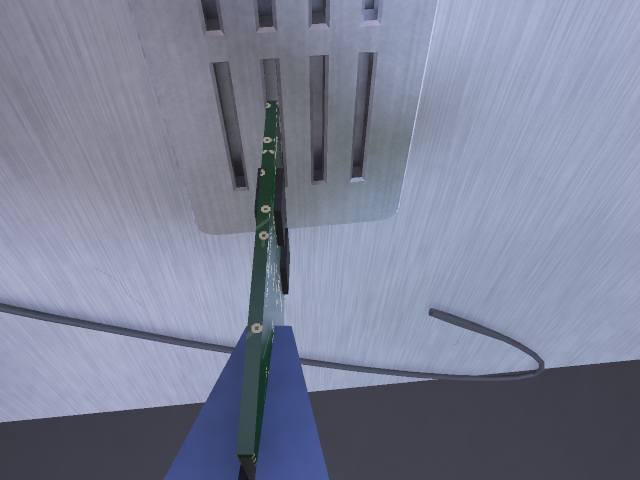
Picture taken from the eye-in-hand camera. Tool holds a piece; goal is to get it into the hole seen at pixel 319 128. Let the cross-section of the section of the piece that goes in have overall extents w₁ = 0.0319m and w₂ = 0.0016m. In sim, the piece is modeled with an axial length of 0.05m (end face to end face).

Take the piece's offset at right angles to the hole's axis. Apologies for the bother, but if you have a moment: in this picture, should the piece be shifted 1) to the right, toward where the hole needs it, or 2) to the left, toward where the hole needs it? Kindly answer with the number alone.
1

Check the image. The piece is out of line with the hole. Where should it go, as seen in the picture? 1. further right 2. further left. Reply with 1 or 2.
1

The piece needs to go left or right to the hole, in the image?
Right

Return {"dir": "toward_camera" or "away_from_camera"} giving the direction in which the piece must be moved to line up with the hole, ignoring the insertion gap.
{"dir": "away_from_camera"}

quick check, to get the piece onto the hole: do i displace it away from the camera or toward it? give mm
away from the camera, 6.4 mm

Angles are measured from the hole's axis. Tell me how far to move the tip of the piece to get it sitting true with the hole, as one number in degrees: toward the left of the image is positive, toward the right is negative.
6°

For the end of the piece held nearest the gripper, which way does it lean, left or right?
left
